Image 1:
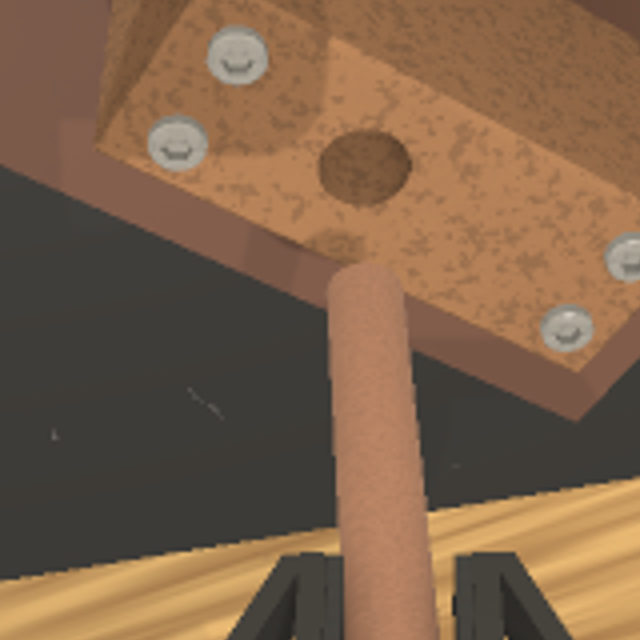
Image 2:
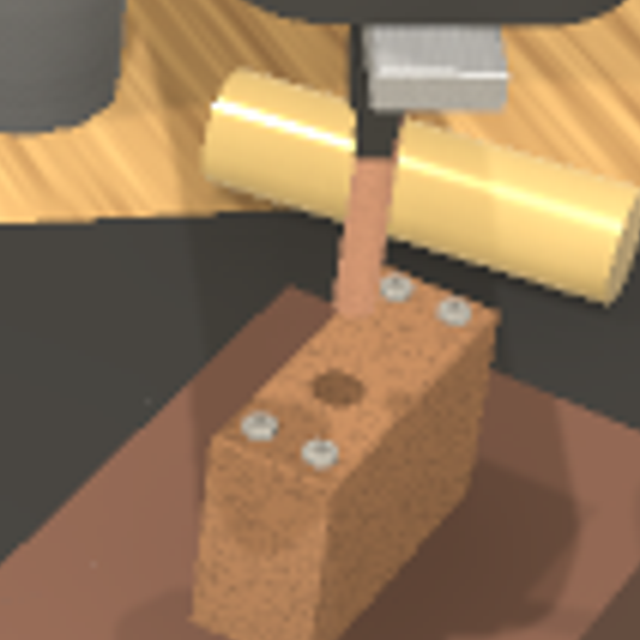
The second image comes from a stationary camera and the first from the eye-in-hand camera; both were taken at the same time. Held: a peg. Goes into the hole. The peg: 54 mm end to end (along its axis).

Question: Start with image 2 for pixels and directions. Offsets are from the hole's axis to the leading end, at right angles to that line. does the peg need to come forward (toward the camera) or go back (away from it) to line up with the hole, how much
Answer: back, 0.8 mm
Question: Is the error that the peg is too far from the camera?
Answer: No
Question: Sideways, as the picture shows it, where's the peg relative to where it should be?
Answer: Too far right
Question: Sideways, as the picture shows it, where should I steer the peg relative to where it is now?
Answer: Further left
